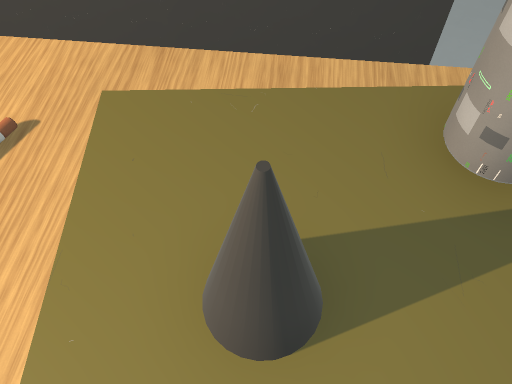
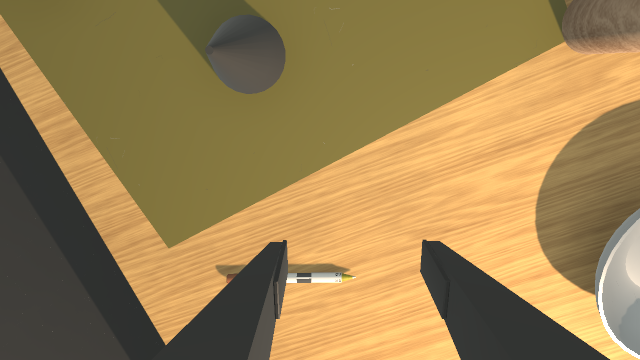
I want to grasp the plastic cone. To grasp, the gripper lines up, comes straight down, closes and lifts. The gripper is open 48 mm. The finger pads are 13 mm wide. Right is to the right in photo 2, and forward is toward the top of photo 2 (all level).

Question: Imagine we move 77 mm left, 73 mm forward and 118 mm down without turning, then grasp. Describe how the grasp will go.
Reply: It's held firmly, and lifts cleanly.

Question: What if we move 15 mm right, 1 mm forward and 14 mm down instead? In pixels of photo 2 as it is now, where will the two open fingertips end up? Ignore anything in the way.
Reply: [329, 236] and [451, 236]

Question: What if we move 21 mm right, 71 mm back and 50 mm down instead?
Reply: [339, 331] and [428, 331]

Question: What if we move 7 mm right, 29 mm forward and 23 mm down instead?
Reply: [308, 161] and [430, 160]
